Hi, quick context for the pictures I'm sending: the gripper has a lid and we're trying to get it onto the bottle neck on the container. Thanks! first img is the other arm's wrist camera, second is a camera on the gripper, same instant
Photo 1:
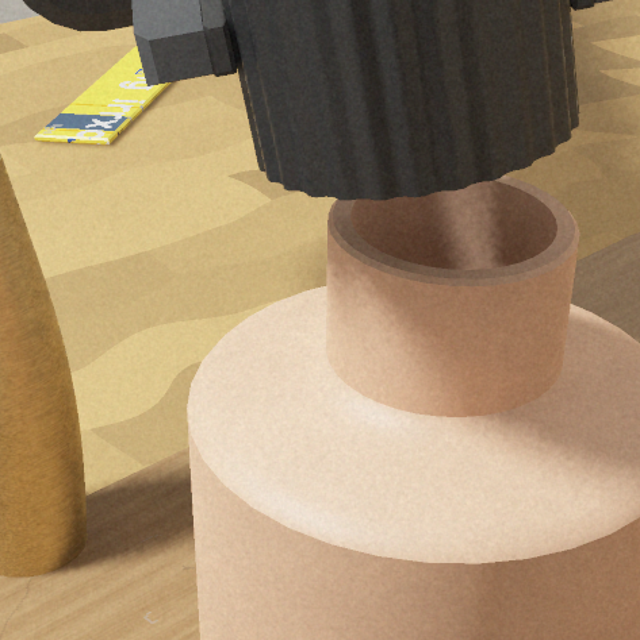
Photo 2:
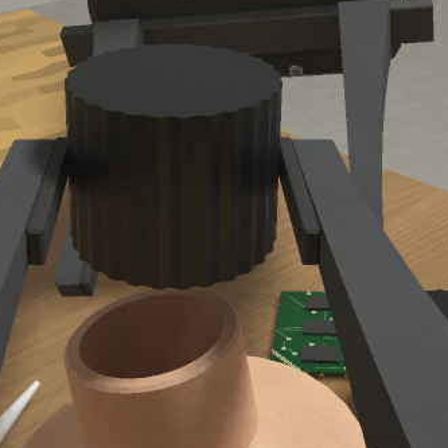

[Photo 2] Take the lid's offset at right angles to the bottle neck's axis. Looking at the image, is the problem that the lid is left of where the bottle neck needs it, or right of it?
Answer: It's right of it.
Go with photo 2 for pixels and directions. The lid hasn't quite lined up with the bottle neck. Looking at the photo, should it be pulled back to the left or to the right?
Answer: It should be pulled back to the left.
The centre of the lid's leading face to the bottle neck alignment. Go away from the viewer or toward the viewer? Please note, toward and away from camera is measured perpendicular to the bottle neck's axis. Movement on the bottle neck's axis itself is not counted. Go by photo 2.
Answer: Toward
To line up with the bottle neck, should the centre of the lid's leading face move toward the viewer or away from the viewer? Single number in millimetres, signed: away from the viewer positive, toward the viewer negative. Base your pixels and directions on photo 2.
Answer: -6.6
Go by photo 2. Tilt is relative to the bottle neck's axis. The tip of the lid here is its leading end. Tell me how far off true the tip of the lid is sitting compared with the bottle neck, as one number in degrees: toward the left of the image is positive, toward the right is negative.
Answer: 10°
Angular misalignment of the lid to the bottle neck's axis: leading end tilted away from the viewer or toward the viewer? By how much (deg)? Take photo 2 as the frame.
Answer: 7° away
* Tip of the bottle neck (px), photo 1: (454, 219)
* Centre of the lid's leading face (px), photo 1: (417, 134)
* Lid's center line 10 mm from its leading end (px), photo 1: (403, 42)
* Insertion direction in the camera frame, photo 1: [-0.06, 0.78, 0.62]
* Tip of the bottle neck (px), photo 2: (151, 332)
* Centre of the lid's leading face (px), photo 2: (173, 230)
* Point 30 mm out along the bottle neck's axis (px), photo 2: (116, 166)
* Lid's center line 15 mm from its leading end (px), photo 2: (173, 151)
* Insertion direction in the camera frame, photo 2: [0.18, 0.96, 0.20]
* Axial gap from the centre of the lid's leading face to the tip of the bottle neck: 14.1 mm
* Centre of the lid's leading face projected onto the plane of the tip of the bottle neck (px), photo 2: (187, 304)
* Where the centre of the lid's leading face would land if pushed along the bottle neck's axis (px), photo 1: (411, 250)
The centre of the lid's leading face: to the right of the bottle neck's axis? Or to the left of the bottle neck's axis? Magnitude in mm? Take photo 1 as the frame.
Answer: 4.8 mm left
